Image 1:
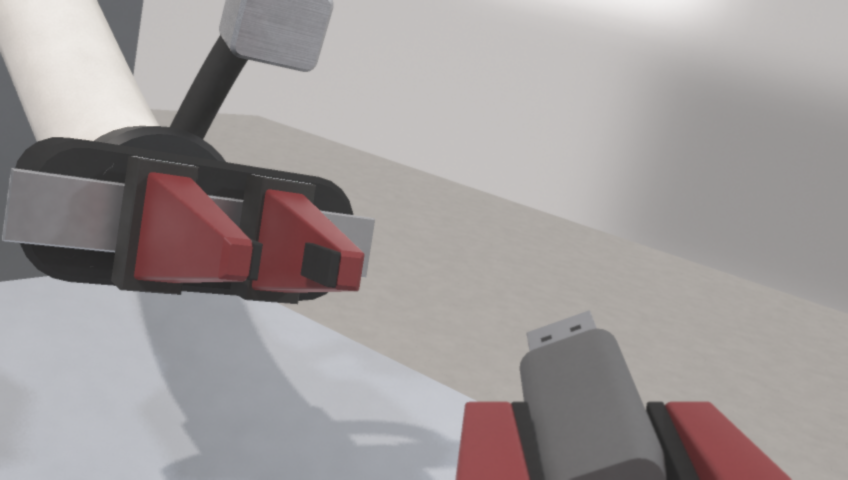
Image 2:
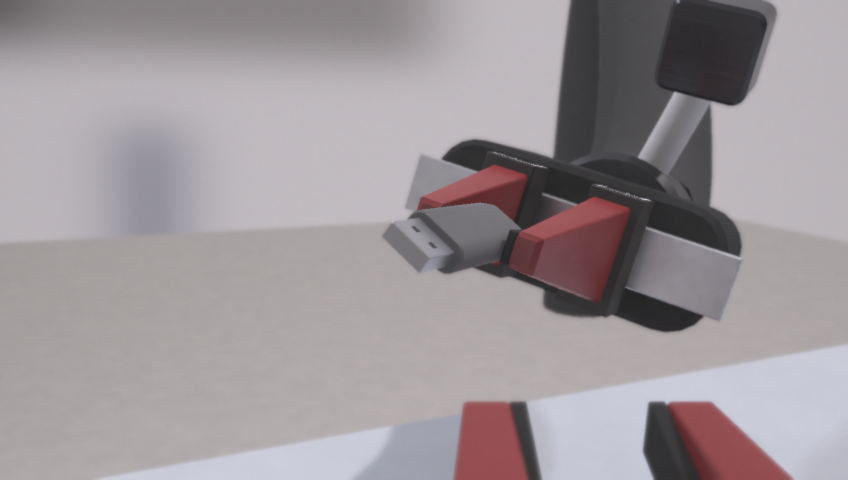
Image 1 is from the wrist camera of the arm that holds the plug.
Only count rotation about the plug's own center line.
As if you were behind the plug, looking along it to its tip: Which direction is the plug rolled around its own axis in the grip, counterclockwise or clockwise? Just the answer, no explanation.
Counterclockwise
